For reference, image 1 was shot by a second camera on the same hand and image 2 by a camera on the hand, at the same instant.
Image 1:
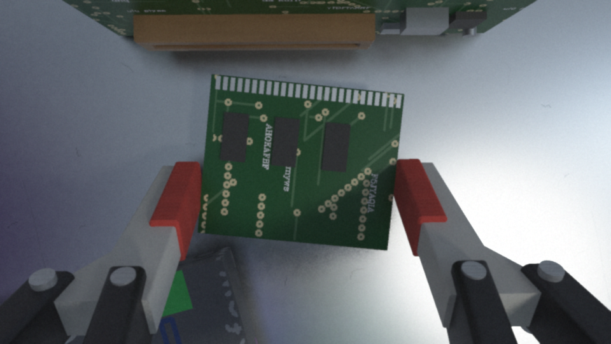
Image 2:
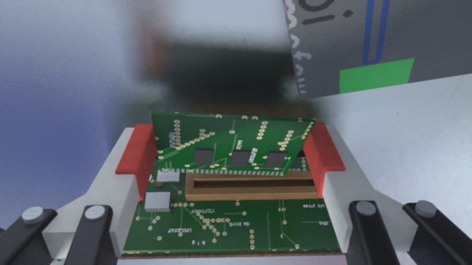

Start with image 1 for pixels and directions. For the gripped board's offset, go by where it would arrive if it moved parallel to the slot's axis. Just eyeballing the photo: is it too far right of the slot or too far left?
It's too far right.
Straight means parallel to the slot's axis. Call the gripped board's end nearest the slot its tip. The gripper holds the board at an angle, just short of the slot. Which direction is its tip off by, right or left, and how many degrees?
Right, 6 degrees
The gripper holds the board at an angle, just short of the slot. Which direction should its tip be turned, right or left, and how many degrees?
Left, 6 degrees
